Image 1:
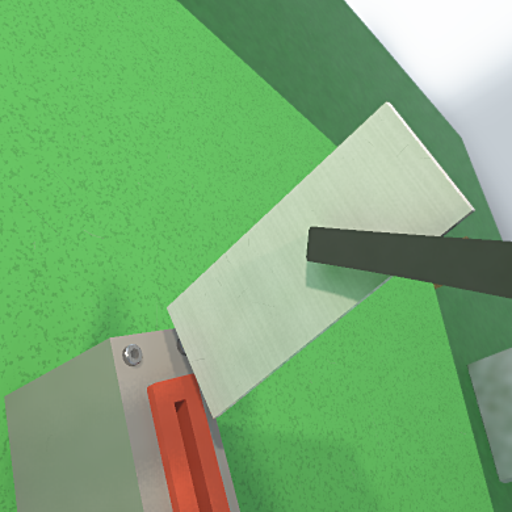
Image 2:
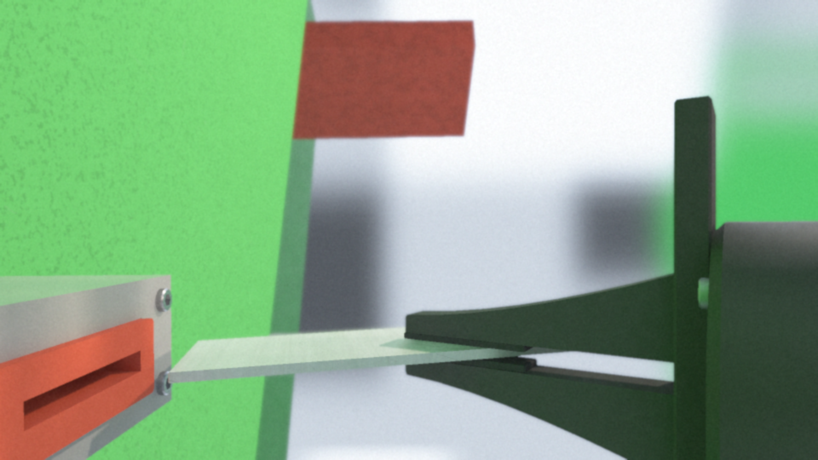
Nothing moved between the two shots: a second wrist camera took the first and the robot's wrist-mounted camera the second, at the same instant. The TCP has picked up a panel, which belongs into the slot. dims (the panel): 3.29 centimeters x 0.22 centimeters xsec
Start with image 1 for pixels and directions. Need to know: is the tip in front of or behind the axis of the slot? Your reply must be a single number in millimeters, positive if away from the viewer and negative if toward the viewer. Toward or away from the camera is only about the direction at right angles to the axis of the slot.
3.3

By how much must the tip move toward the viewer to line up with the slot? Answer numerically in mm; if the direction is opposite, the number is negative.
3.3

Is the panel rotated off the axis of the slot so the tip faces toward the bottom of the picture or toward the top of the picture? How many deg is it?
down, 12°

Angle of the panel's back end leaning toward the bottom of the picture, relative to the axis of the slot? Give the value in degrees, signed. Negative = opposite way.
-12

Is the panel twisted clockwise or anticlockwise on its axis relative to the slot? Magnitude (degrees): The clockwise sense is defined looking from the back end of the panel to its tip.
0°

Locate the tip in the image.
(191, 360)

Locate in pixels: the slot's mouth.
(196, 471)

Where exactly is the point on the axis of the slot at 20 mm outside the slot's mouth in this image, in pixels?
(254, 449)

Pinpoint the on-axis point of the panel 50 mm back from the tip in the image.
(315, 251)

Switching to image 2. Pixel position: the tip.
(184, 359)

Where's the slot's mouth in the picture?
(92, 383)

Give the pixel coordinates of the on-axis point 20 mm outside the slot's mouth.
(204, 382)

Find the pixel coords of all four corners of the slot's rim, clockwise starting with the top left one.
(23, 401), (140, 350), (140, 371), (23, 431)

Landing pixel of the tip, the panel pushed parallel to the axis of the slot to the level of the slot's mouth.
(159, 359)

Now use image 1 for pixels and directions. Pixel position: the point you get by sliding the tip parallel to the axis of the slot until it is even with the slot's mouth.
(176, 367)
